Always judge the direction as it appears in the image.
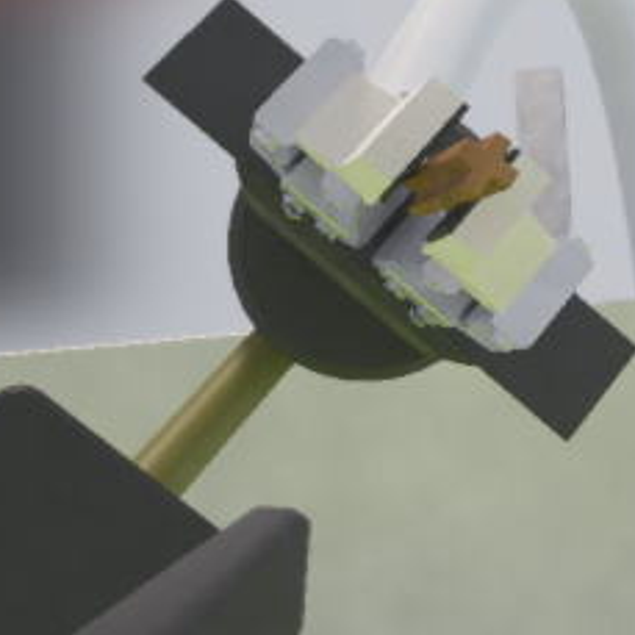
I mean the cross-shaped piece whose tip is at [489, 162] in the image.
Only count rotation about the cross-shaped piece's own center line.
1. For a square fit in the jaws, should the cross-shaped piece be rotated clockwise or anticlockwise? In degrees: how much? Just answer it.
clockwise, 9°
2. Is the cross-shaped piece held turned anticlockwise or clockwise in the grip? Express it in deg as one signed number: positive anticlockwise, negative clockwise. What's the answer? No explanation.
9
